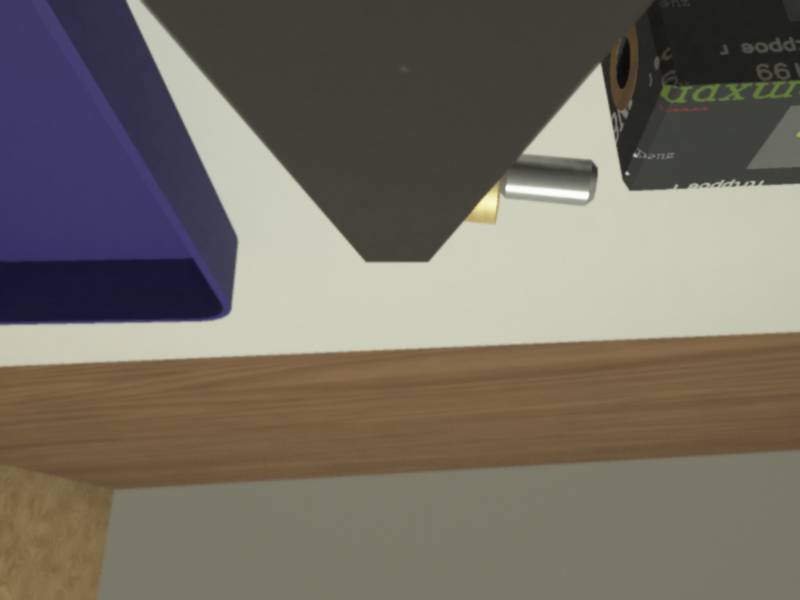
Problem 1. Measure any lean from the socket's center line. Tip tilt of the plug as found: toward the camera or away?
As found, the tip is tilted 9° toward the camera.
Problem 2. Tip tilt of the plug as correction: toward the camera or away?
As correction, the tip should be tilted 9° away from the camera.
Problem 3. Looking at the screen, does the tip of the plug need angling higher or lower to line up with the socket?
Higher
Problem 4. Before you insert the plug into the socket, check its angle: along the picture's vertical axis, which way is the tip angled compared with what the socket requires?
Down
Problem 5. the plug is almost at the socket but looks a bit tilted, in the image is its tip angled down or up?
its tip is angled down.
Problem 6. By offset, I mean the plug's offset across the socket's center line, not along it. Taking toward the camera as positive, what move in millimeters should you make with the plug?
-4.2 mm
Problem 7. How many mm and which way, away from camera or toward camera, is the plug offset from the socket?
4.2 mm toward the camera.
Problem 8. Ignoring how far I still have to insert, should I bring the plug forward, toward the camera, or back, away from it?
I should bring it back.
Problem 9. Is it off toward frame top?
No
